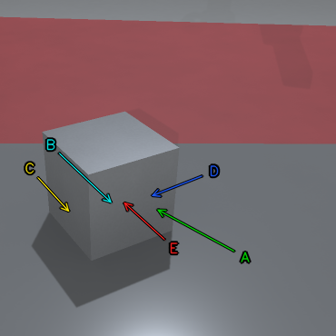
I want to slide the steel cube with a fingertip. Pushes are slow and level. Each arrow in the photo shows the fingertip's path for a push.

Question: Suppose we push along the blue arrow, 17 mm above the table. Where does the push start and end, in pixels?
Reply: From (201, 176) to (152, 195)

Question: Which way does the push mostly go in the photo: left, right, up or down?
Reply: left

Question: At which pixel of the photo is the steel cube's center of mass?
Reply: (109, 182)

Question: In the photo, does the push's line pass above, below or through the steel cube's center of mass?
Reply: Below it

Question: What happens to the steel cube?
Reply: It slides, and turns clockwise by about 40° (seen from above).
